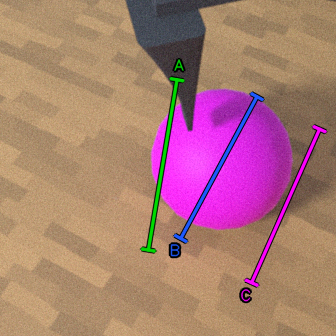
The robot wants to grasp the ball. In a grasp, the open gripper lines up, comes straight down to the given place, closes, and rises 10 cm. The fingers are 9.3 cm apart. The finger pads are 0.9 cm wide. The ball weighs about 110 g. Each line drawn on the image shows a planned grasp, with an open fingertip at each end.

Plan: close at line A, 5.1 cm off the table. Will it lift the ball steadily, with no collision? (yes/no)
no
